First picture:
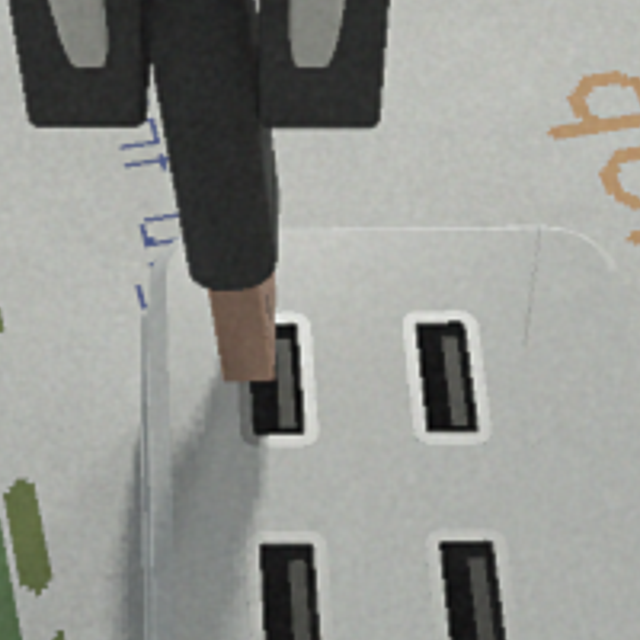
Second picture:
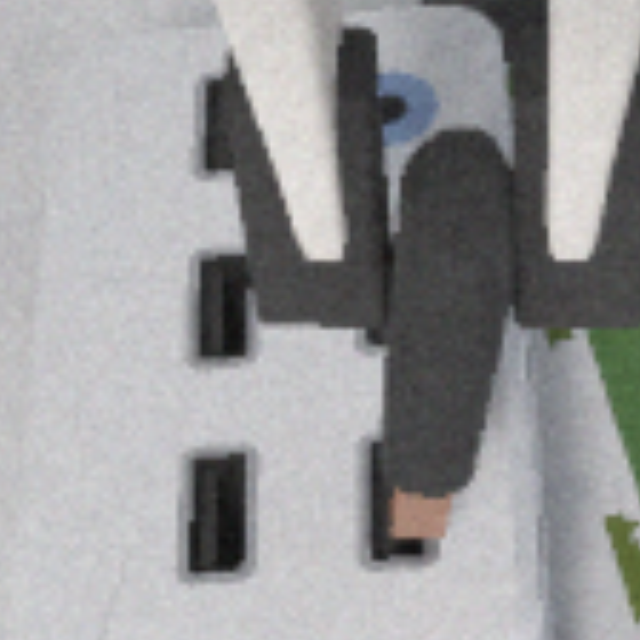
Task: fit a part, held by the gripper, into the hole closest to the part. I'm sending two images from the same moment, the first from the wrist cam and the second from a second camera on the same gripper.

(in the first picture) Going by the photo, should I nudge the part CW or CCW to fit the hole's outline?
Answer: Nudge it 4° CCW.

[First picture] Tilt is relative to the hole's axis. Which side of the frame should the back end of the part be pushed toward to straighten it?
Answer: Right

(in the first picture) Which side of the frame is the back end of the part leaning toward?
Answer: Left

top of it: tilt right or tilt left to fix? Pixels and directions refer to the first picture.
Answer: right

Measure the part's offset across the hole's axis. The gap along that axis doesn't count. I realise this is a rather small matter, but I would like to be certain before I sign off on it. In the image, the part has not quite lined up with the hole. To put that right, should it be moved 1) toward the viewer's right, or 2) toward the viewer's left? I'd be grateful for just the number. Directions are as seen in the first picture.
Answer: 1

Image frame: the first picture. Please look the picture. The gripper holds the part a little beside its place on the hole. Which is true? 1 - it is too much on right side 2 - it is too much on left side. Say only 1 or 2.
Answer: 2

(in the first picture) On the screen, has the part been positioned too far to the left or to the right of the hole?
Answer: It has been positioned too far to the left.

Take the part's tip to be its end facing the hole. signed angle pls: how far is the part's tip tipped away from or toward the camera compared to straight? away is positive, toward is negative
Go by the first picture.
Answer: -11°

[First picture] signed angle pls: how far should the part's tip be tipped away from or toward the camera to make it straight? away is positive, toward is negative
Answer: +11°

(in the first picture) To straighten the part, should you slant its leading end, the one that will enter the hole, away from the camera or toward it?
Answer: away

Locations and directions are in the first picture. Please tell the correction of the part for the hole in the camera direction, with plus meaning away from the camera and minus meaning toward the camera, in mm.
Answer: -0.9 mm

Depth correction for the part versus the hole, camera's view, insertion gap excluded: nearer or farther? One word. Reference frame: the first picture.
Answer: nearer
